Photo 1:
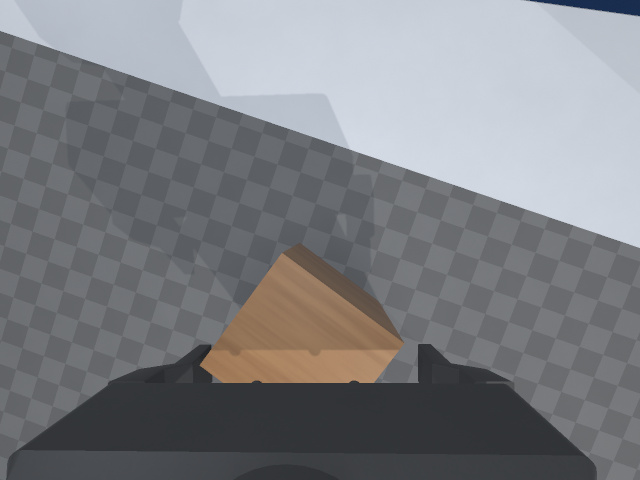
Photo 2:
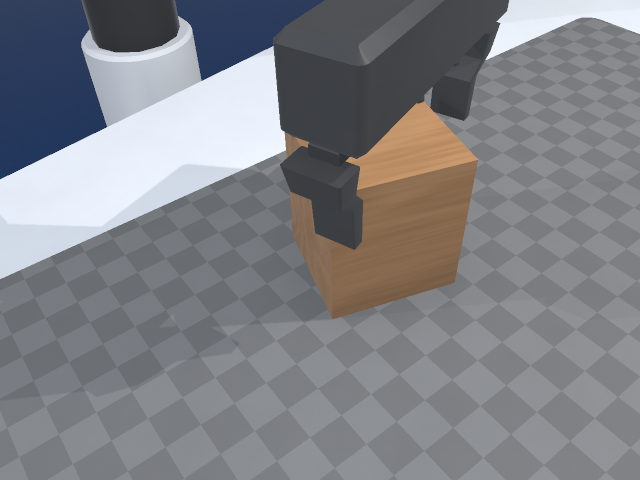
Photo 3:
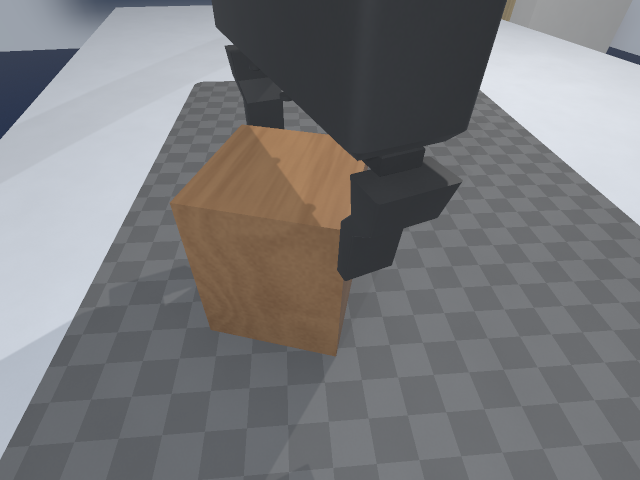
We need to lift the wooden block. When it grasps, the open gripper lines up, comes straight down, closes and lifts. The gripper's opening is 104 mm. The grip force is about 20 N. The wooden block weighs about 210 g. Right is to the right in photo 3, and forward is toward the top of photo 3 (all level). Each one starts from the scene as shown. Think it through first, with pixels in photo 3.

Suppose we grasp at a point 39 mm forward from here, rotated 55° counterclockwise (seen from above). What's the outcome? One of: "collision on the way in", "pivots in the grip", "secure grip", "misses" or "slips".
Open fingertips: [216, 139] and [404, 158]
Their height above the table: 62 mm
Way in: clear.
Between the pads: nothing. They close 3 mm to the side of it.
Answer: misses

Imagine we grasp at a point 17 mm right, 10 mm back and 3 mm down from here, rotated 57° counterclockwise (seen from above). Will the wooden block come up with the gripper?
Open fingertips: [229, 193] and [461, 218]
Their height above the table: 60 mm
Way in: a finger hits the wooden block at [222, 146].
Answer: No

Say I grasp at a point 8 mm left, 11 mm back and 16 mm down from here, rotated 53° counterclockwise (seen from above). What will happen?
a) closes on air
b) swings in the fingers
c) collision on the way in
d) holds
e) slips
Open fingertips: [185, 214] and [399, 247]
Their height above the table: 46 mm
Way in: clear.
The fingers overlap it by 33 mm from their tips.
Width at the pads: 64 mm
Once gripped, the pads press on it head-on.
Weight: about 210 g
Center of mass: [288, 238], 3 mm horizontally from the middle of where it's gripped
The pads can hold that.
Answer: d
